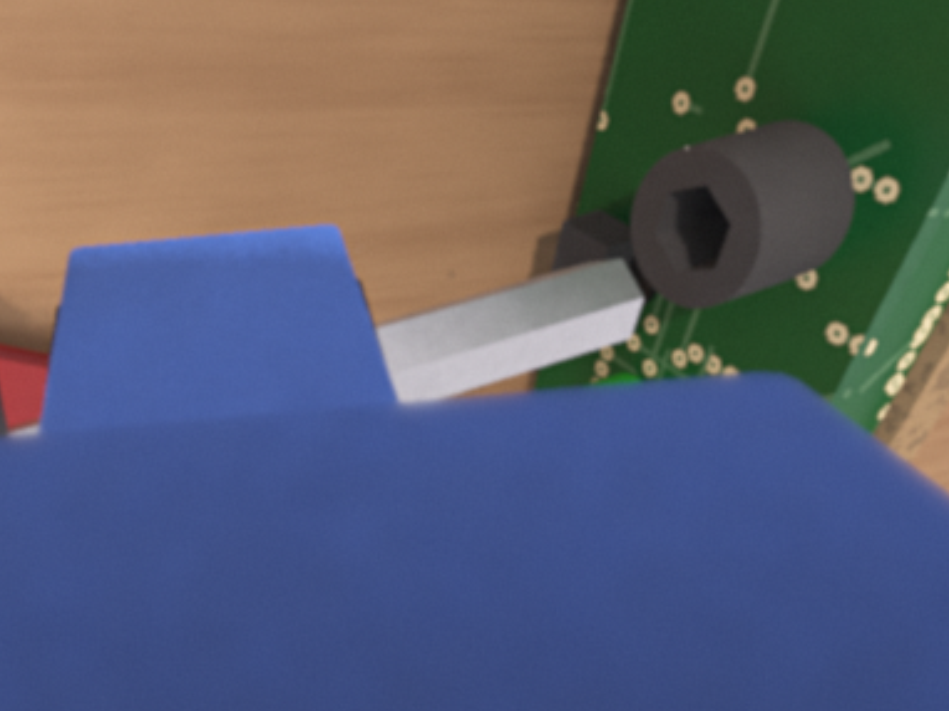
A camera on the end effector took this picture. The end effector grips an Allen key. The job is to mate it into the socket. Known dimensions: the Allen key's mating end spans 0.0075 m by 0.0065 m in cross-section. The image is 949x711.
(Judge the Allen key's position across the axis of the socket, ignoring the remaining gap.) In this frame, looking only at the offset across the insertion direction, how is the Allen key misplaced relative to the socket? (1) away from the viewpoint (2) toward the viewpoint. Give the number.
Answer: 1

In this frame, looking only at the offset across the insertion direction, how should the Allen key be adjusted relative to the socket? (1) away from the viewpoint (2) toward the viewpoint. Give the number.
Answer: 2

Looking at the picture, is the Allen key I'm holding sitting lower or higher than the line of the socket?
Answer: lower
